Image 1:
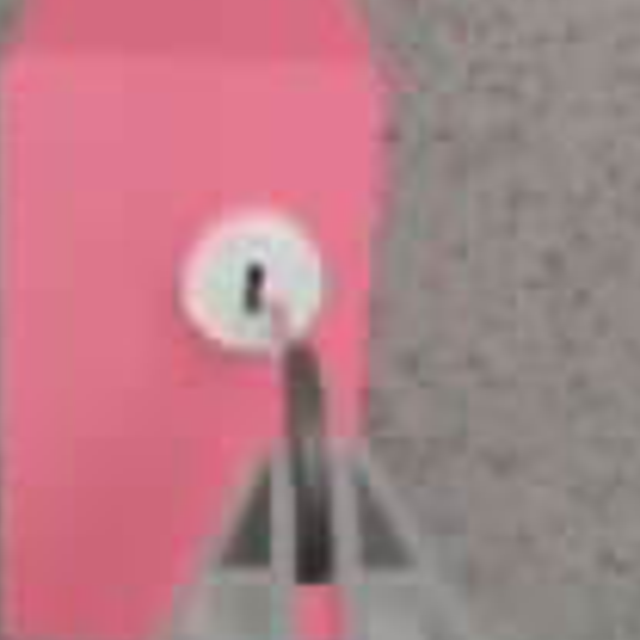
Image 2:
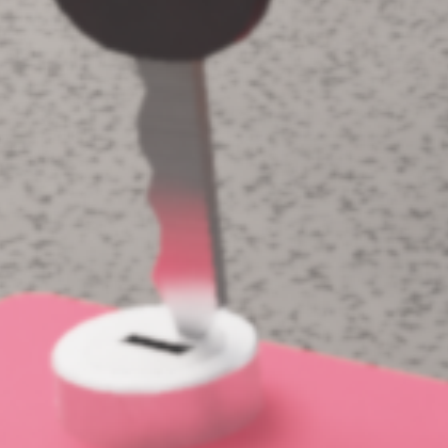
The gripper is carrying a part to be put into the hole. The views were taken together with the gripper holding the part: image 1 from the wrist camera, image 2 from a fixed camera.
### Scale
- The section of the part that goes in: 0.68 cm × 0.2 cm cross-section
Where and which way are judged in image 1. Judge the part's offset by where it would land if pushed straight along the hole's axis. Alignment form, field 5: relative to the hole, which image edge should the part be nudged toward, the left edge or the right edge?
Left edge
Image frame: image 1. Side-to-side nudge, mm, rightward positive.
-3 mm
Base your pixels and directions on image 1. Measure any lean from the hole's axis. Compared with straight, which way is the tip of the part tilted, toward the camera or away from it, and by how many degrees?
Away from the camera, 1.7°
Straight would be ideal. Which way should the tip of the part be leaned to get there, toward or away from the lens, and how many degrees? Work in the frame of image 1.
Toward the lens, 1.7°
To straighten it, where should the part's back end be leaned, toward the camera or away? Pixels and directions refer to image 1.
It should be leaned away from the camera.
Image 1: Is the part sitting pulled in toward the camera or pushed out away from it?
Pushed out away from the camera, 2 mm.
